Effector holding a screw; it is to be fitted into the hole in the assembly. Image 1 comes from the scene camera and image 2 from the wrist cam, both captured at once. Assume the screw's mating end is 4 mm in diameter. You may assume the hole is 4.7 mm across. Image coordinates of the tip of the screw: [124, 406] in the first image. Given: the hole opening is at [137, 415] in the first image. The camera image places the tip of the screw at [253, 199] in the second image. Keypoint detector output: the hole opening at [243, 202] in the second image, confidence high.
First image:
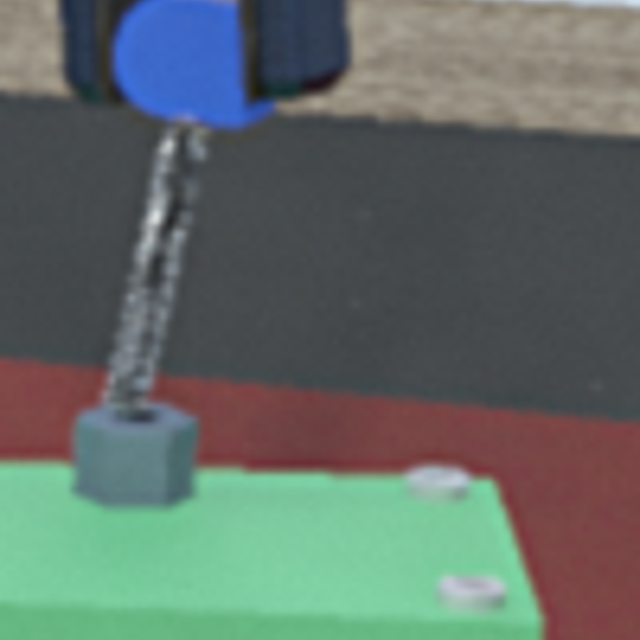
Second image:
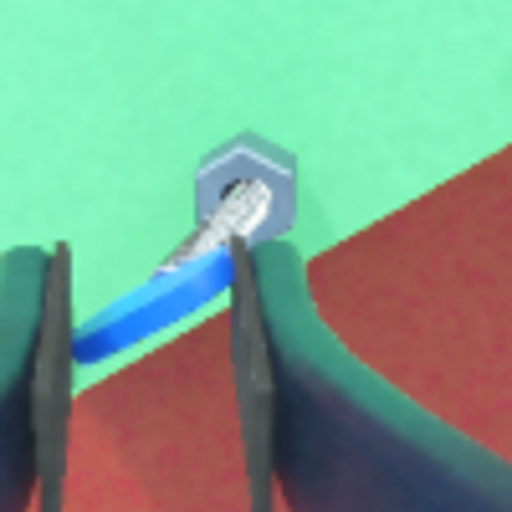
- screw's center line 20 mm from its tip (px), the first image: [171, 197]
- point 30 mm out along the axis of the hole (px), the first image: [156, 86]
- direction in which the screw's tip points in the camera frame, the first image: [-0.15, 0.89, 0.44]
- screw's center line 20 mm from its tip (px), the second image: [196, 260]
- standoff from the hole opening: 0.8 mm
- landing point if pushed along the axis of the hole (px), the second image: [253, 197]
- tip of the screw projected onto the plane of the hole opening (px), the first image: [124, 414]
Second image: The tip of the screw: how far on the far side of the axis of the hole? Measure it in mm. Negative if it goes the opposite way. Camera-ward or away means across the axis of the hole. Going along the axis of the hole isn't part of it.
-0.8
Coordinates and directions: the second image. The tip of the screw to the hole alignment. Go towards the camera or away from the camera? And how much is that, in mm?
0.8 mm away
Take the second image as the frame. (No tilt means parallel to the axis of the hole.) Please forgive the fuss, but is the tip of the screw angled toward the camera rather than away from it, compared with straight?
Yes
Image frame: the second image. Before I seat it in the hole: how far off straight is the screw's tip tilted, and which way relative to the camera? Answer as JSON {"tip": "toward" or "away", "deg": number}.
{"tip": "toward", "deg": 3}
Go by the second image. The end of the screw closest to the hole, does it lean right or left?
It leans right.
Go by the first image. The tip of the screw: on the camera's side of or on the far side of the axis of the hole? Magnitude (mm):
0.0 mm
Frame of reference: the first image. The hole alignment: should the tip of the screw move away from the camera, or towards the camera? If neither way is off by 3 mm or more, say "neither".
neither
